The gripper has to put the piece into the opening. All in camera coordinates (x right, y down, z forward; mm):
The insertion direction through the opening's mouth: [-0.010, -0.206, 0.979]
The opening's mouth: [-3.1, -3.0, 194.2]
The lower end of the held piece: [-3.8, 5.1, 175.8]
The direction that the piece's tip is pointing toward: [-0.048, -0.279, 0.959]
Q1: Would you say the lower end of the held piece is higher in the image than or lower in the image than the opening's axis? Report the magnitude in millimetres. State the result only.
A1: lower, 4.2 mm

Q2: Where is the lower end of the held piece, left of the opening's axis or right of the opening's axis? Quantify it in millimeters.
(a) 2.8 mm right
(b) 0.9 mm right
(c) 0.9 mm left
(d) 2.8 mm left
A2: c

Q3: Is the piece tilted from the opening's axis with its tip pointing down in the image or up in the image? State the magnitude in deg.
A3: up, 4°

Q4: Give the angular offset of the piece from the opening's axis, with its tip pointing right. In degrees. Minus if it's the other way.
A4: -2
